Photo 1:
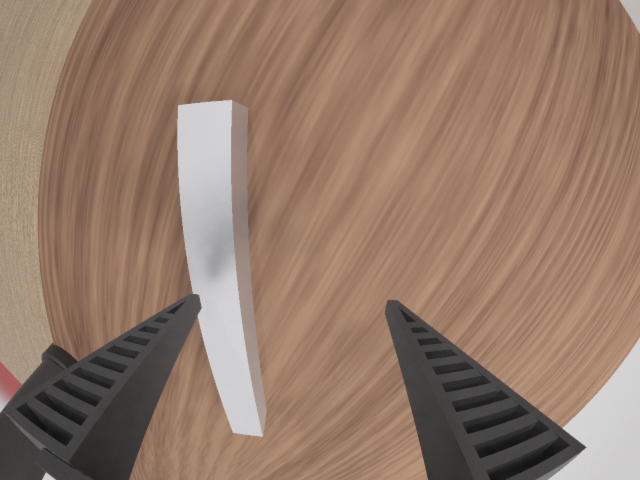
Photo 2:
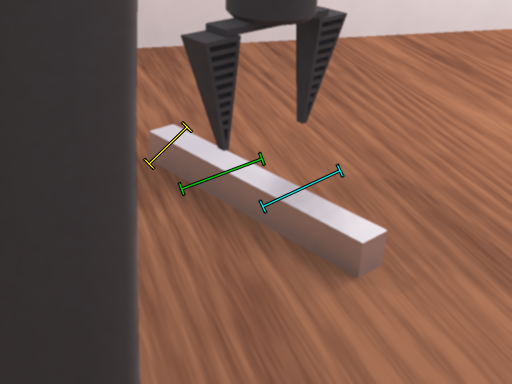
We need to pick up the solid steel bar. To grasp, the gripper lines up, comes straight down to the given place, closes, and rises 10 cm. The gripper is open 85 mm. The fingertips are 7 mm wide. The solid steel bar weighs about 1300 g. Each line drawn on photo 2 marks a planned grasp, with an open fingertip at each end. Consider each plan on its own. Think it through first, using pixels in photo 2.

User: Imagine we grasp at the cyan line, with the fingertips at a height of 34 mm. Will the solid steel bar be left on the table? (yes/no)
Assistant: Open fingertips: (262, 206) and (340, 170)
Way in: clear.
Between the pads: nothing. They close 6 mm short of it.
Answer: yes

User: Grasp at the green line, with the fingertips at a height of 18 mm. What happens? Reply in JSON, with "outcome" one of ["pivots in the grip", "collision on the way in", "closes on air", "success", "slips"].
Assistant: Open fingertips: (181, 188) and (261, 158)
Way in: clear.
The fingers overlap it by 10 mm from their tips.
Width at the pads: 25 mm
Once gripped, the pads press on it head-on.
Weight: about 1300 g
Center of mass: (252, 190), 31 mm horizontally from the middle of where it's gripped
That's more twist than the pads can resist.
Answer: {"outcome": "pivots in the grip"}
